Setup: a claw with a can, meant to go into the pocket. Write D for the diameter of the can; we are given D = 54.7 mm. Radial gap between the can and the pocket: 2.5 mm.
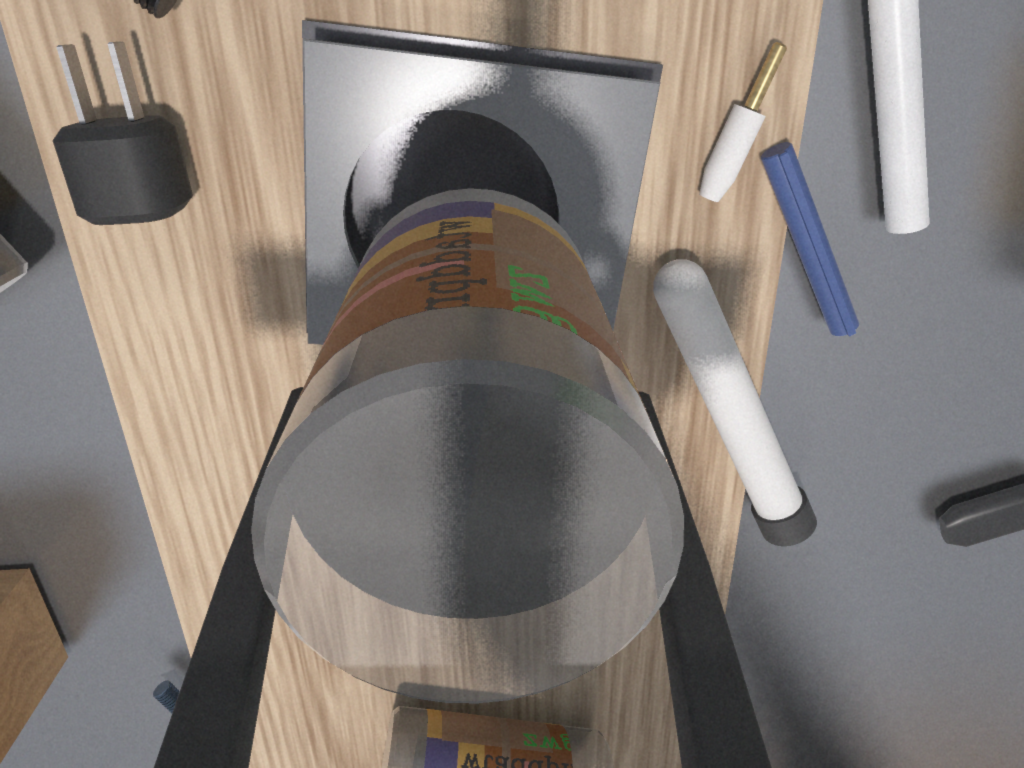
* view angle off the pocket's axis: 15°
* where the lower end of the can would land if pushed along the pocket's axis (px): [475, 255]
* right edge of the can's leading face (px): [579, 312]
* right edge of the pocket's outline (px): [558, 233]
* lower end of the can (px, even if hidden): [474, 304]
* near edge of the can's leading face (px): [483, 196]
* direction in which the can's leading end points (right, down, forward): [-0.04, -0.46, 0.89]
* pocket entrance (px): [452, 224]

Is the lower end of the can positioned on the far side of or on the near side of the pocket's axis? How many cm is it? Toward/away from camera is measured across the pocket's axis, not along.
far side, 0.82 cm

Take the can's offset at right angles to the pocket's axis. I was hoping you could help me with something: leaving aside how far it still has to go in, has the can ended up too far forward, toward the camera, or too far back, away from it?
back

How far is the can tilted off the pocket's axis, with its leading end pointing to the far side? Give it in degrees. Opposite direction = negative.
0
